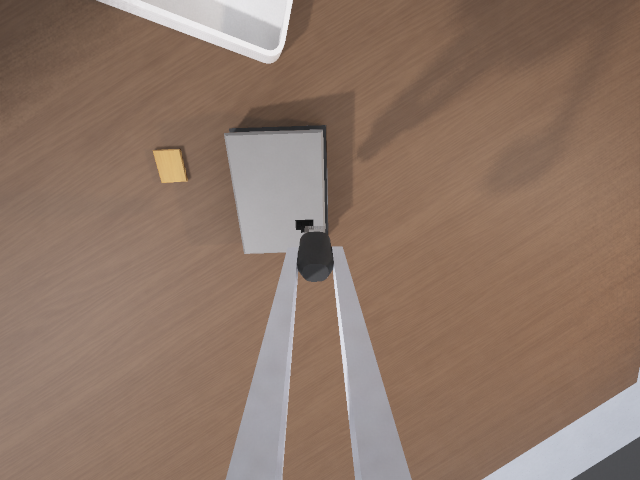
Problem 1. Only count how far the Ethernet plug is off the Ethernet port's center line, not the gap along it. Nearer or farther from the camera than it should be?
nearer
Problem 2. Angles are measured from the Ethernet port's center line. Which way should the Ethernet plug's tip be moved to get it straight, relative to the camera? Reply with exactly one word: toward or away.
away
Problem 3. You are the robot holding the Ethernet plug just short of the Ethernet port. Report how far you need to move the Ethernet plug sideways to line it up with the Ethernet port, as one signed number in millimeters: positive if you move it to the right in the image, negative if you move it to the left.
-7 mm
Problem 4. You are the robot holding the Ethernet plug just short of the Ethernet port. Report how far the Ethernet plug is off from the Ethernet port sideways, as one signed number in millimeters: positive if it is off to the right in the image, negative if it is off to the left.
+7 mm
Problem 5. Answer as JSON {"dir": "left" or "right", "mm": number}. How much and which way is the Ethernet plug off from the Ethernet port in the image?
{"dir": "right", "mm": 7}
